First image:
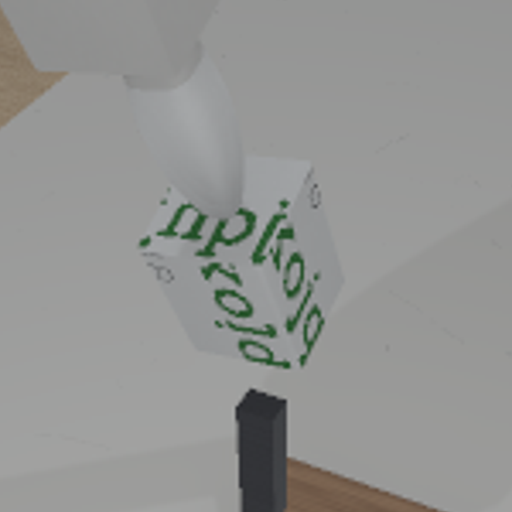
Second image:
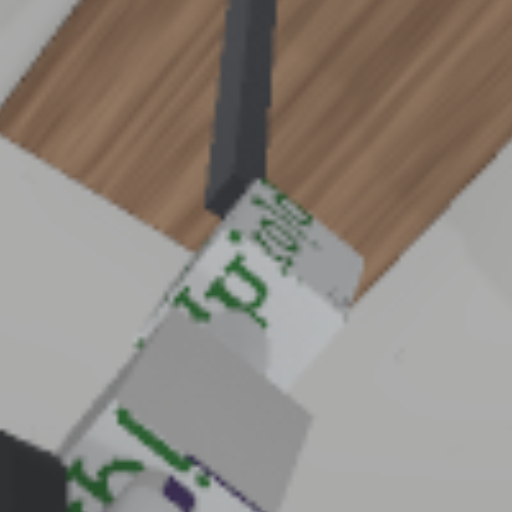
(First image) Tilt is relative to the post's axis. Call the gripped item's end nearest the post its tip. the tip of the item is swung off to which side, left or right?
right
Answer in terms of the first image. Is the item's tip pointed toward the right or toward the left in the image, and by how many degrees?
Toward the right, 16°
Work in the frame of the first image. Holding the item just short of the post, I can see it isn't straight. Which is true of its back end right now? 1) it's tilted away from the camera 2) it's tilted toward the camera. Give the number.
2
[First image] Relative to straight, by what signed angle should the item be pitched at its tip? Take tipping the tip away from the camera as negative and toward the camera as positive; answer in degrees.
+10°
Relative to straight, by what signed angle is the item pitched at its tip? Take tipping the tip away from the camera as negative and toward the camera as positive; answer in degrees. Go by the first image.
-10°
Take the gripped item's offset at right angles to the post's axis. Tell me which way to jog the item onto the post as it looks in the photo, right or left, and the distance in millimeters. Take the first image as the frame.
Left, 1.0 millimeters
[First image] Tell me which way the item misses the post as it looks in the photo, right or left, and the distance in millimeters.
Right, 1.0 millimeters
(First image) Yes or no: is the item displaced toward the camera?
No
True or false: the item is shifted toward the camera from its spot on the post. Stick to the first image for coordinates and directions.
False
